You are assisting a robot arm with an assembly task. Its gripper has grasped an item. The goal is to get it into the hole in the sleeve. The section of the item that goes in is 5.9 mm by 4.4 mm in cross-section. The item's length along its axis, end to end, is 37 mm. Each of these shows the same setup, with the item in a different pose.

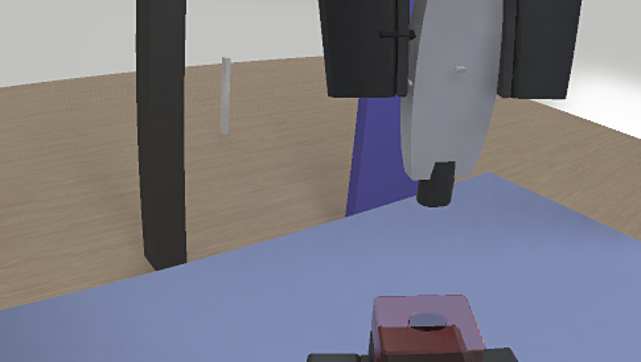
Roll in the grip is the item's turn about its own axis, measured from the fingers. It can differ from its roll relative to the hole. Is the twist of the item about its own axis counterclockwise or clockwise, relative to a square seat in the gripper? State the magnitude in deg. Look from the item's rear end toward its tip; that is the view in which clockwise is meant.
12.2 degrees counterclockwise
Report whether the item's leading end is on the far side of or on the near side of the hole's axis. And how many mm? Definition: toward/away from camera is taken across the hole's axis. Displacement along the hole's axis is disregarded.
7.6 mm to the far side
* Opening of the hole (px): [427, 321]
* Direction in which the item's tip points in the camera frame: [-0.04, 0.92, 0.38]

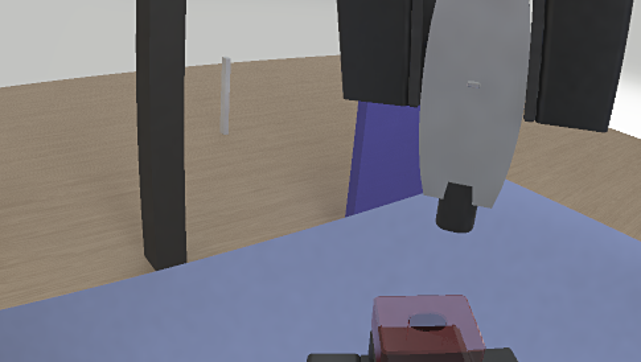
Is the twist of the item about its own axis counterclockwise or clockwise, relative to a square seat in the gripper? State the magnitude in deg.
3.0 degrees counterclockwise
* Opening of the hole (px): [427, 321]
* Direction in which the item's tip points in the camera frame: [-0.02, 0.92, 0.40]

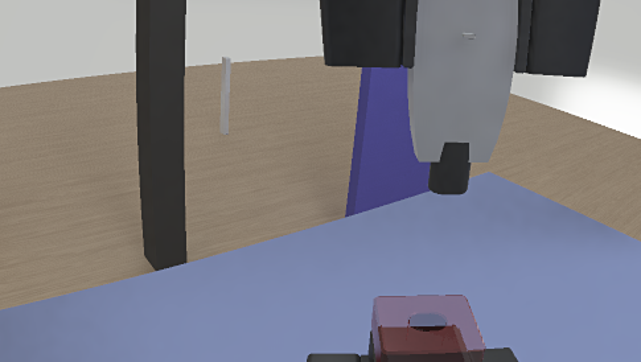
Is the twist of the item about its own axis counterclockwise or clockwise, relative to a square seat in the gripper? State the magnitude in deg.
0.0 degrees
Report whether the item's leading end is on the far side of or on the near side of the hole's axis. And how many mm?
0.0 mm
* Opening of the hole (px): [427, 321]
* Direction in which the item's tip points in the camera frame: [-0.01, 0.94, 0.35]

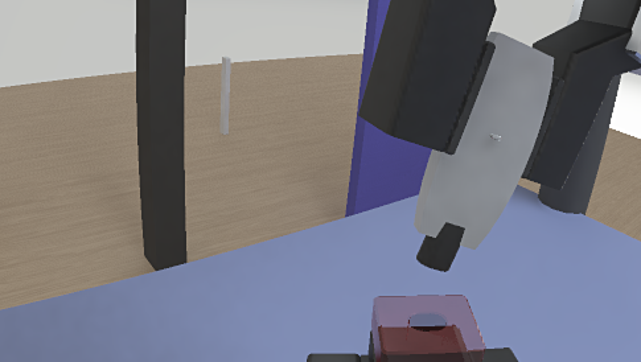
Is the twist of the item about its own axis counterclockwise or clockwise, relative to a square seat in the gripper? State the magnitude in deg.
15.6 degrees clockwise
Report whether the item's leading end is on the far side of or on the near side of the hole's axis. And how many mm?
2.0 mm to the far side
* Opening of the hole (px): [427, 321]
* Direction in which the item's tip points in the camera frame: [-0.34, 0.92, 0.20]

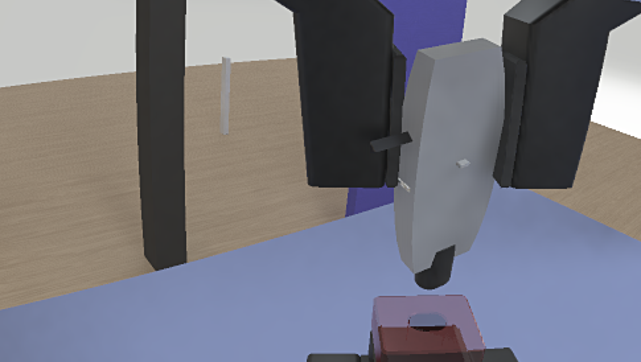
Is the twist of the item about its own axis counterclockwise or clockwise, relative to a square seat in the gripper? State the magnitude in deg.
25.5 degrees counterclockwise
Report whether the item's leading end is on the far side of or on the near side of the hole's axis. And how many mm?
1.9 mm to the near side
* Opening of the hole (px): [427, 321]
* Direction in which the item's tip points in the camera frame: [0.04, 0.85, 0.52]

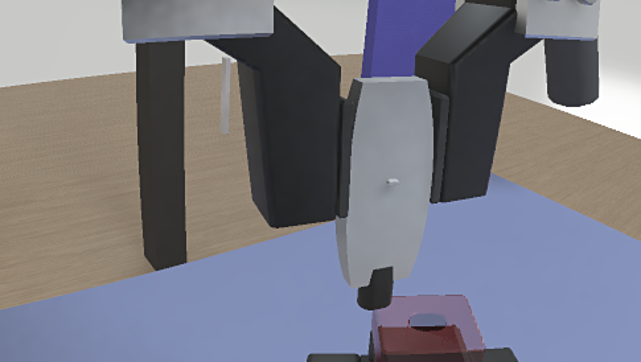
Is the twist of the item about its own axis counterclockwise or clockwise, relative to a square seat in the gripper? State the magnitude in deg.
1.2 degrees clockwise
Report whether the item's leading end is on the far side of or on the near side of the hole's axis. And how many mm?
0.6 mm to the far side
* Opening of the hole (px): [427, 321]
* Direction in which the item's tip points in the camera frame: [-0.01, 0.95, 0.31]

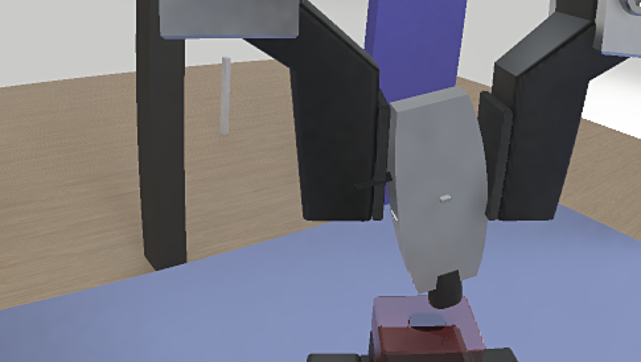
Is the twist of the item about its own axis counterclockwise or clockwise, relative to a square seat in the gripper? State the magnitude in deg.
10.4 degrees counterclockwise
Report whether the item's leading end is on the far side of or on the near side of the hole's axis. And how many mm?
3.9 mm to the far side
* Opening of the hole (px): [427, 321]
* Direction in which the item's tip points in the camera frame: [0.20, 0.87, 0.46]
